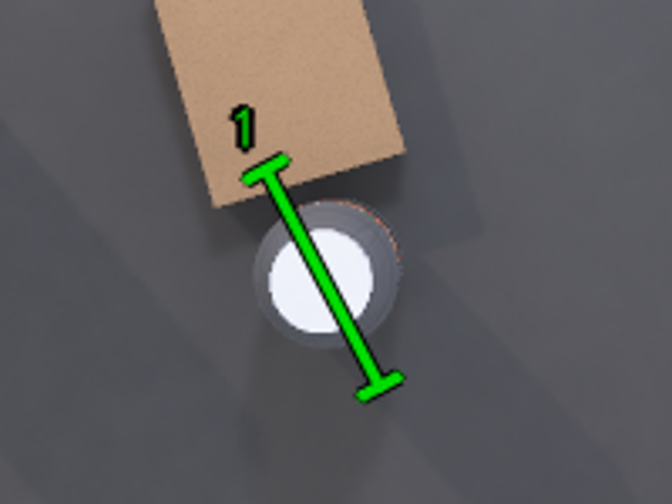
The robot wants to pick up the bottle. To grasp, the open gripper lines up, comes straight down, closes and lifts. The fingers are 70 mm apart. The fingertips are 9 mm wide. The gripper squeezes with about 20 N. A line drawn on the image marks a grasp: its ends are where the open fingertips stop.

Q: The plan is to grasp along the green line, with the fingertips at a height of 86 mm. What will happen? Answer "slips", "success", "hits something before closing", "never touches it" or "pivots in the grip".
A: success
